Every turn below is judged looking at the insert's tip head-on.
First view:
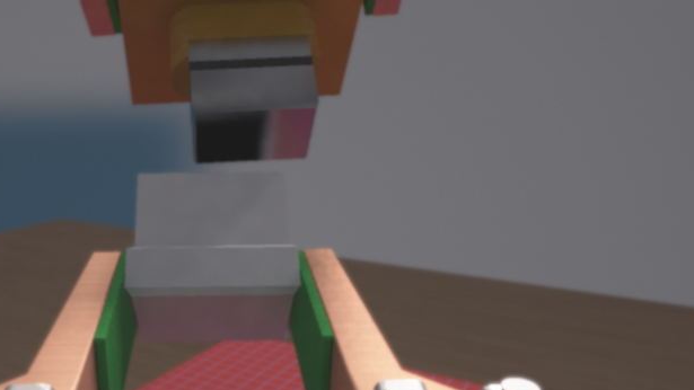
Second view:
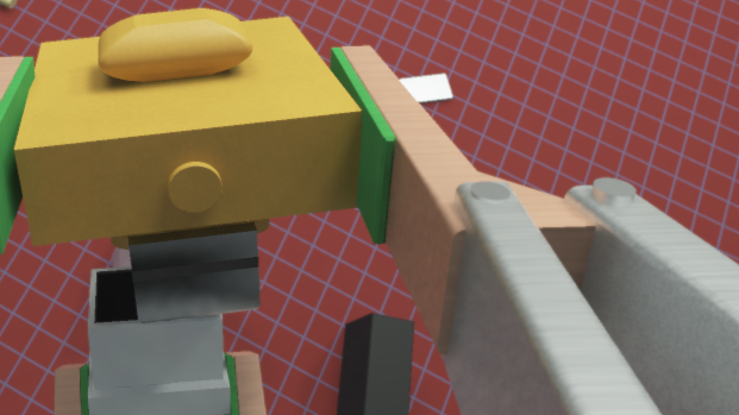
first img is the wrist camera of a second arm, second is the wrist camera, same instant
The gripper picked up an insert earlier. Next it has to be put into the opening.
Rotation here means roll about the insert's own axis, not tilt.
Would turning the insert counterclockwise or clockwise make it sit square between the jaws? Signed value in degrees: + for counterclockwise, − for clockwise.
5
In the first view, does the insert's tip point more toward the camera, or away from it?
toward
